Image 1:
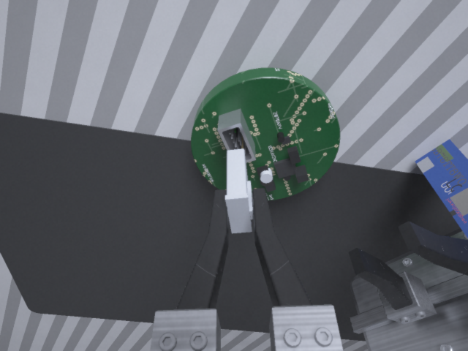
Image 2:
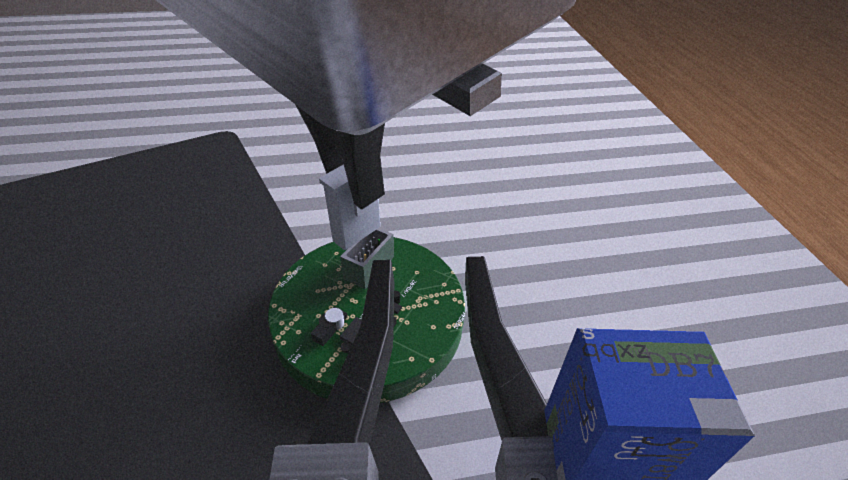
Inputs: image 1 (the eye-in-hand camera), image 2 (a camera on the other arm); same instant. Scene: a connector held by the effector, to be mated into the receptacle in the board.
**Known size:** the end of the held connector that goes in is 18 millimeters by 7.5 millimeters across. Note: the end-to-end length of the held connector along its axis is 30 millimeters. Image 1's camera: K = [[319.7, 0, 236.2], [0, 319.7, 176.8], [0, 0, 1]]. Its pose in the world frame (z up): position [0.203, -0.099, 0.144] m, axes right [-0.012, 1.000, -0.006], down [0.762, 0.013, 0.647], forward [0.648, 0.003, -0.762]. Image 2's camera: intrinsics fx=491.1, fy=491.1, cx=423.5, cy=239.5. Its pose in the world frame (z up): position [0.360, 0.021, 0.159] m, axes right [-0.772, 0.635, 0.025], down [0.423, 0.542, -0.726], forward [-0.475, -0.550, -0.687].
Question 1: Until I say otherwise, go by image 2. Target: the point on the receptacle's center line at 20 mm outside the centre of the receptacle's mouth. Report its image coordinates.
(364, 205)
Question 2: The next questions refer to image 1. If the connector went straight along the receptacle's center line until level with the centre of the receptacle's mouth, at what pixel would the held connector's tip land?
(237, 153)
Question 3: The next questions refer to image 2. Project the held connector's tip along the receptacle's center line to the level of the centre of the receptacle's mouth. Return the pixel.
(358, 250)
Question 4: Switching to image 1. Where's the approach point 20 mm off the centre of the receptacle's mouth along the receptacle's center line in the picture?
(237, 173)
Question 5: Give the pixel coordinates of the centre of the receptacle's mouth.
(237, 145)
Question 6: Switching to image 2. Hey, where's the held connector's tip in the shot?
(356, 233)
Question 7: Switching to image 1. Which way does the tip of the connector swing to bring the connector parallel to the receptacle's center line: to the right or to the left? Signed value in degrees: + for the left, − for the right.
-1
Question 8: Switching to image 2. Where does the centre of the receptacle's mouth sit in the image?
(367, 245)
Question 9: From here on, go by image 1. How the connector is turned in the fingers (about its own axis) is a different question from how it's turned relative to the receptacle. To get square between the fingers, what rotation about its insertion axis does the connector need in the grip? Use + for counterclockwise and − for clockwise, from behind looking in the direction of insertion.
-4°
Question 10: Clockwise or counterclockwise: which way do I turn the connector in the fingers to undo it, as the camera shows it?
clockwise
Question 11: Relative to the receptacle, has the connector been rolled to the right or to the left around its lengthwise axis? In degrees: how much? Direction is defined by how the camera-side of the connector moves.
right, 14°
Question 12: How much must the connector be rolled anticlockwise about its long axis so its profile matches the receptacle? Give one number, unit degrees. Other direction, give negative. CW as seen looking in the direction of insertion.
14
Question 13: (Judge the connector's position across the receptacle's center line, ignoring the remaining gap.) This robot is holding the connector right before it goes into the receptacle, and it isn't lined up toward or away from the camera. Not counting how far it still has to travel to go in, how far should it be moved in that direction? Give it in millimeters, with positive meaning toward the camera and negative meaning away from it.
+4.4 mm
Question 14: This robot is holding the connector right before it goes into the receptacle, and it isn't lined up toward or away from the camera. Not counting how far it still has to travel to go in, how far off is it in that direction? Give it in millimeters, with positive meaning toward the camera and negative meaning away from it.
-4.4 mm
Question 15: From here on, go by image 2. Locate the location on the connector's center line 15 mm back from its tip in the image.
(353, 203)
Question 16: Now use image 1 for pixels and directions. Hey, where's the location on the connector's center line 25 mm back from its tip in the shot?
(239, 207)
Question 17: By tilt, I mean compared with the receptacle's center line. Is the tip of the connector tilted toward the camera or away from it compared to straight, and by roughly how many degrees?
Toward the camera, 2°
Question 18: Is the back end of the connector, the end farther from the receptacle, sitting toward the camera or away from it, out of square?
Away from it
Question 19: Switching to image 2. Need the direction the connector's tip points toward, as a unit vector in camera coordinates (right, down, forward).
[-0.02, 0.70, 0.72]
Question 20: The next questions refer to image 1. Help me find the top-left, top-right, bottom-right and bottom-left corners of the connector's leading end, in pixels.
(226, 150), (244, 148), (247, 179), (231, 180)
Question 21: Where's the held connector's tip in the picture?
(237, 165)
